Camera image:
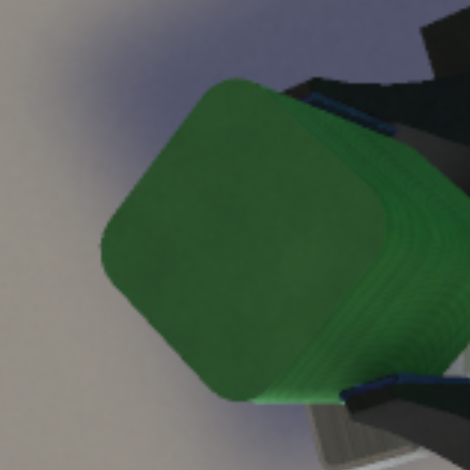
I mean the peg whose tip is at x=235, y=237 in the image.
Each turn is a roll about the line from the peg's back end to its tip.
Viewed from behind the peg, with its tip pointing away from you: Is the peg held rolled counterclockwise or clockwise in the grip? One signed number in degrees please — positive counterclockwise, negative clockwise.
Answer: -31

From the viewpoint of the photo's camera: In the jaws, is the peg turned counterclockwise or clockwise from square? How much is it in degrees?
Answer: counterclockwise, 31°

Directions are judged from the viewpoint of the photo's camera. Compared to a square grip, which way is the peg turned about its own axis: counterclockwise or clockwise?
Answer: counterclockwise

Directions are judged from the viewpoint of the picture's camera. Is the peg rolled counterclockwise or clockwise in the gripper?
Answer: counterclockwise
